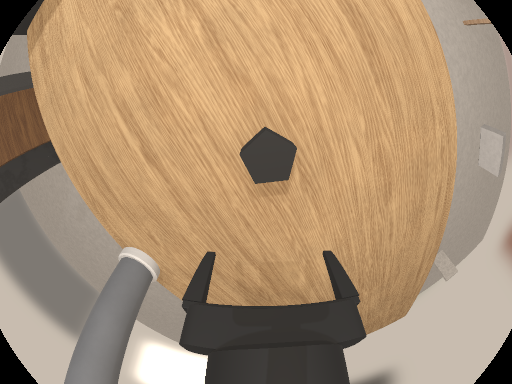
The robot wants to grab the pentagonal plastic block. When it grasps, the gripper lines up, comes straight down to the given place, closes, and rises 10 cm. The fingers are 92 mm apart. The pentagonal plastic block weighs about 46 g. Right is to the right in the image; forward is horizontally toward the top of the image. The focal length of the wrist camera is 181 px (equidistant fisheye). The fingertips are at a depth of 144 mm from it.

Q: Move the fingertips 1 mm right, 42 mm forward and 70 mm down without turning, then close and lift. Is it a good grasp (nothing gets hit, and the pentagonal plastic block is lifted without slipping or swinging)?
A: Yes.
